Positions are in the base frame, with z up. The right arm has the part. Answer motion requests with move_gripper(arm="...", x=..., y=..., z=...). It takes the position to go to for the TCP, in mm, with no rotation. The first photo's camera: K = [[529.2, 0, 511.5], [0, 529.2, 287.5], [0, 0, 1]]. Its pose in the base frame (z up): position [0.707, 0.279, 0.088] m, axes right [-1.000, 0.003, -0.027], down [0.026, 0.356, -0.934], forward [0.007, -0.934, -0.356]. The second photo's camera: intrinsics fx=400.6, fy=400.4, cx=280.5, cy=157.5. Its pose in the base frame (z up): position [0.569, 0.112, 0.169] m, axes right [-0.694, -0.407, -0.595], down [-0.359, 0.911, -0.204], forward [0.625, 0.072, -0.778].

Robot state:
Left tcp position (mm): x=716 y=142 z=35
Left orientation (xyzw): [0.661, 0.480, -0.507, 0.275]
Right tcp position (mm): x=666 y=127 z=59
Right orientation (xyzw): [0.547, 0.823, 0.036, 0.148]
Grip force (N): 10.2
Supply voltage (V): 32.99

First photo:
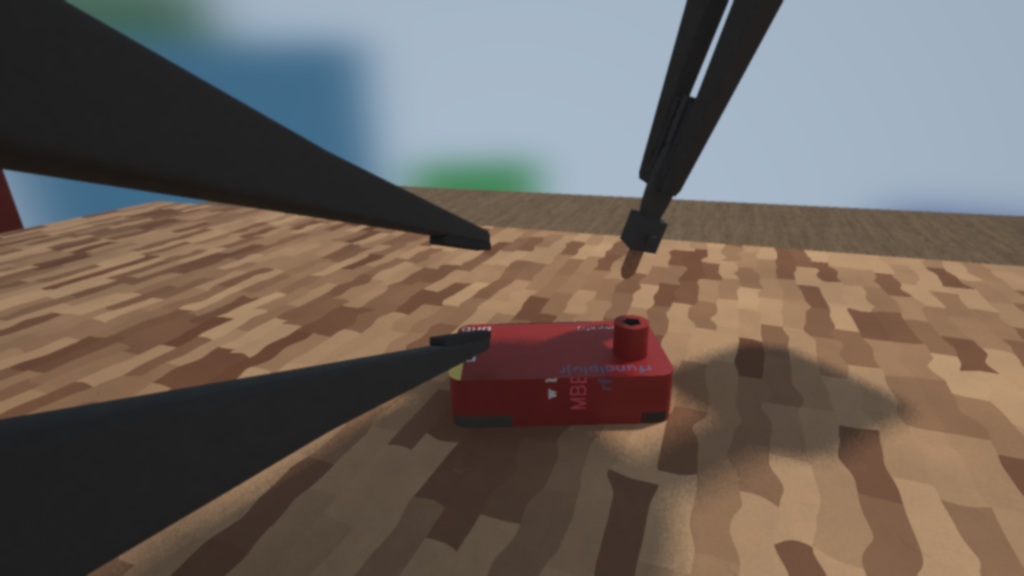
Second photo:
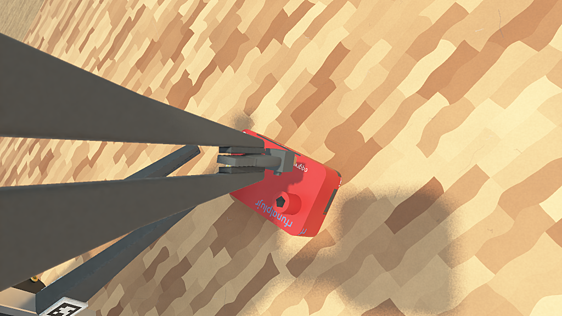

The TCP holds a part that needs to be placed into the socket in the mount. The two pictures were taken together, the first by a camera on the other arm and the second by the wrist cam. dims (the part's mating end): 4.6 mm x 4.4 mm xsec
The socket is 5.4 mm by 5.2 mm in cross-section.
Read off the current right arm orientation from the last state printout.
[0.547, 0.823, 0.036, 0.148]
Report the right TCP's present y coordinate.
127
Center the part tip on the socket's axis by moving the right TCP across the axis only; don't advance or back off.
move_gripper(arm="right", x=668, y=147, z=59)
